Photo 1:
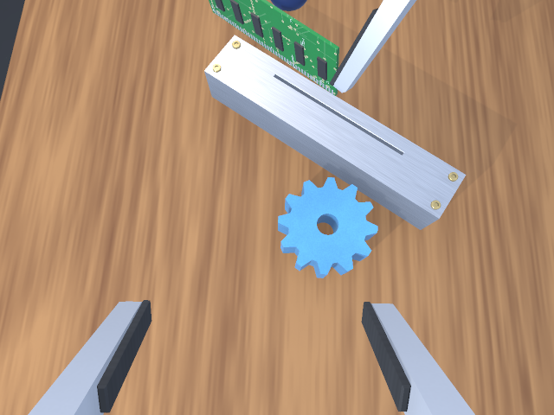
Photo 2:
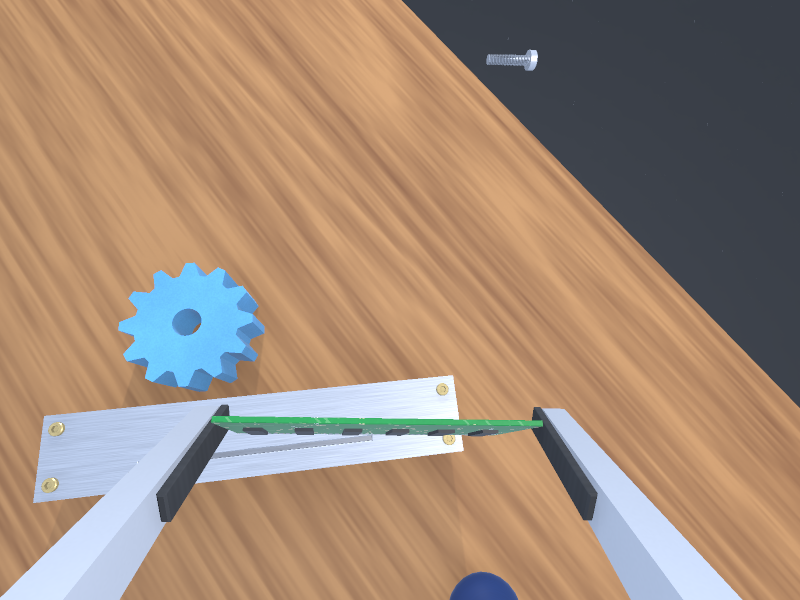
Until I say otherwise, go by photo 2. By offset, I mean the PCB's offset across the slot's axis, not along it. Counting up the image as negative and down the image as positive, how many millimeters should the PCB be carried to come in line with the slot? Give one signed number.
+7.0 mm
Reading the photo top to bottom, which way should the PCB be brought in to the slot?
Toward the bottom
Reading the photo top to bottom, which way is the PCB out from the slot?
Toward the top
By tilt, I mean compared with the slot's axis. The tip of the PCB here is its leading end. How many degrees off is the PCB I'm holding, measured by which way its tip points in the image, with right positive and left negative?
-6°
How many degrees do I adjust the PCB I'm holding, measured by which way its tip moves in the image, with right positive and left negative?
6°
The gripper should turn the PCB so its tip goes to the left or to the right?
So the tip goes to the right.
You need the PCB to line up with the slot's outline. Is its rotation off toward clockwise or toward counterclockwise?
It's off toward clockwise.
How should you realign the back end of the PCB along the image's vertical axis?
Tilt it down
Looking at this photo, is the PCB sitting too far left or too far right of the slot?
It's sitting too far right.
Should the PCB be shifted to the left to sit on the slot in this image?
Yes
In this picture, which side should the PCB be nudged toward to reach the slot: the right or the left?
It should be nudged toward the left.
